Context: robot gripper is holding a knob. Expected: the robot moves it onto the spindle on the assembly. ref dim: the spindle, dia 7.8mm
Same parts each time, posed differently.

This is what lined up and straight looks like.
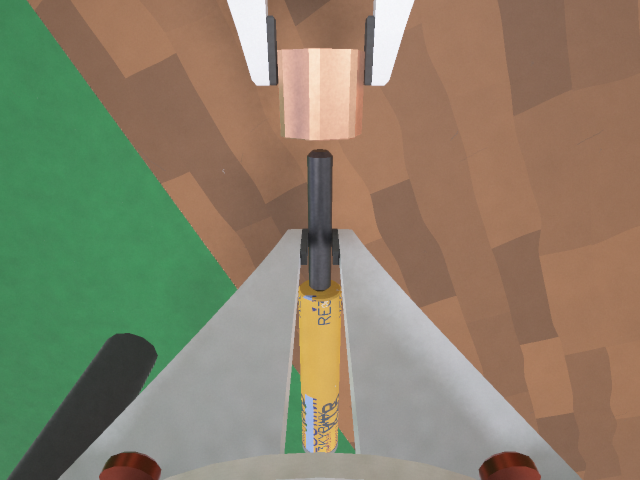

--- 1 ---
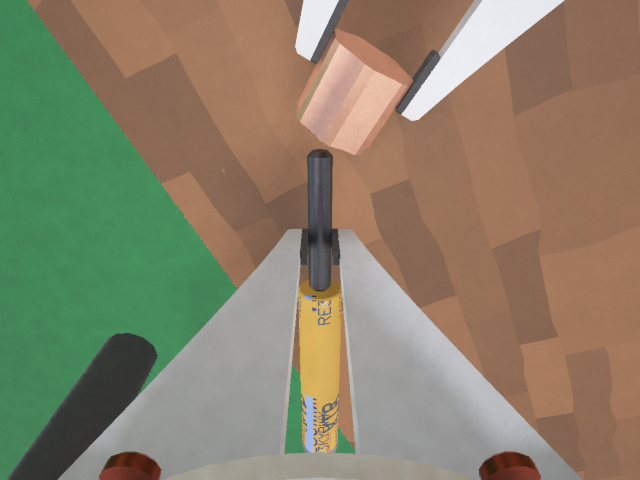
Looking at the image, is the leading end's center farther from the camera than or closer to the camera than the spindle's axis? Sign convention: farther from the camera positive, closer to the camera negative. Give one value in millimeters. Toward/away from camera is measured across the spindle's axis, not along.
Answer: -1.2
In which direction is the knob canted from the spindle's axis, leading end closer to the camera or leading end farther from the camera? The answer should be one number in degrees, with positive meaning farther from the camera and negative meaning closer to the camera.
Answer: 18.6
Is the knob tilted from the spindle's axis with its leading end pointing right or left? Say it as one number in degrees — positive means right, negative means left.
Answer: -28.0
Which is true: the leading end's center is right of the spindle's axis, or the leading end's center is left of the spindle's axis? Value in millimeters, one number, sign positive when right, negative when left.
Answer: 3.6
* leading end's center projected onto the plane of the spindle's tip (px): x=331, y=151
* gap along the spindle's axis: 6.6 mm

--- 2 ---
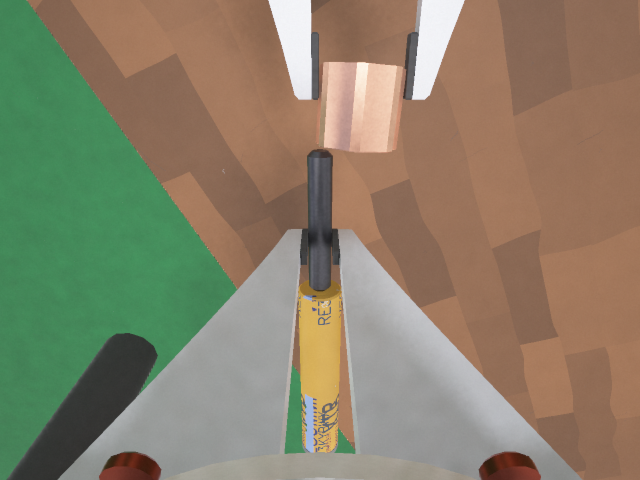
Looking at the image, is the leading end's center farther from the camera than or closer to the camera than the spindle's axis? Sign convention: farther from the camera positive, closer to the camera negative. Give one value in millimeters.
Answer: 0.6
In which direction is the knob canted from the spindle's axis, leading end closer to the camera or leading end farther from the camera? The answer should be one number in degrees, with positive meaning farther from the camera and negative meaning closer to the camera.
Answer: -2.9
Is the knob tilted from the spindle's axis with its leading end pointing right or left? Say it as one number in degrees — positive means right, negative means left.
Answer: -3.4
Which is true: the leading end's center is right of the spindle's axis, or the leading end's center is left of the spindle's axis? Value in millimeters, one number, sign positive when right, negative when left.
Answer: 10.6
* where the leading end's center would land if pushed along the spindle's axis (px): x=355, y=150
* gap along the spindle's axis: 1.0 mm

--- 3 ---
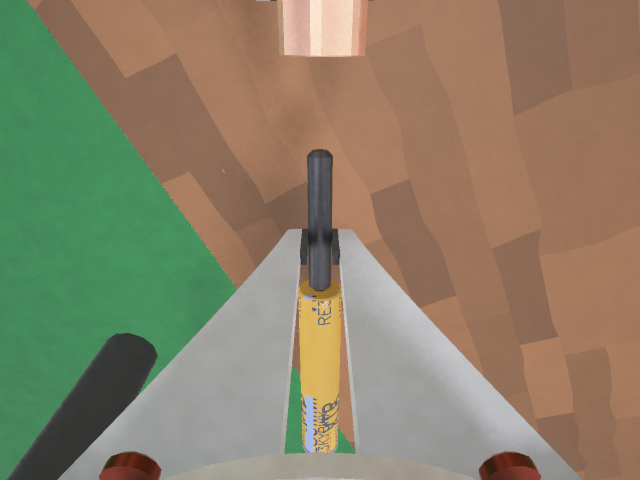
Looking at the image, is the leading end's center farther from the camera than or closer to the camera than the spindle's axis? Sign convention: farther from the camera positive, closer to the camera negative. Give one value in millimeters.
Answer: 3.3
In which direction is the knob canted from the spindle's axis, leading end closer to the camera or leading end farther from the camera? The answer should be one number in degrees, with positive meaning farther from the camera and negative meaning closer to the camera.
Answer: 4.3
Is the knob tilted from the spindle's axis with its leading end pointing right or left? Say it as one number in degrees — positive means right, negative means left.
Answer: -0.5
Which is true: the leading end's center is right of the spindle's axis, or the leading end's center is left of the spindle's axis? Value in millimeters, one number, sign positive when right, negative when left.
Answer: 0.3
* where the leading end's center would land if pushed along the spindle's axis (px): x=320, y=148
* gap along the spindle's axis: 25.7 mm

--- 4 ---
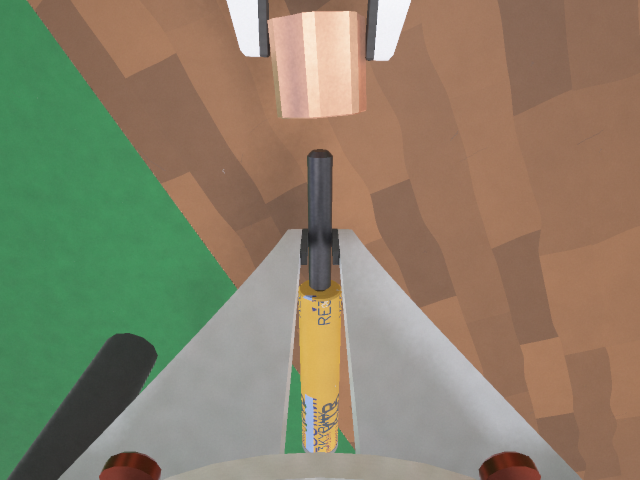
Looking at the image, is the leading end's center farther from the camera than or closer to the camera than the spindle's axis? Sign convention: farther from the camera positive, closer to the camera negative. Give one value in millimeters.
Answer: -7.9
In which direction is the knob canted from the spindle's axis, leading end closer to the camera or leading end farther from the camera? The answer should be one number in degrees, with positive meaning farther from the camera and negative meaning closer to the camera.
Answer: -0.7
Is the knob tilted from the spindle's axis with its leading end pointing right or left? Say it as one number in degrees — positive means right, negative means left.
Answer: 3.7
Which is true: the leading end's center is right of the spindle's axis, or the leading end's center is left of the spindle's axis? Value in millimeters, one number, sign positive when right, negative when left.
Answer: 0.2
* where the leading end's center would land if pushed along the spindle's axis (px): x=320, y=155
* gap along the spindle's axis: 11.1 mm
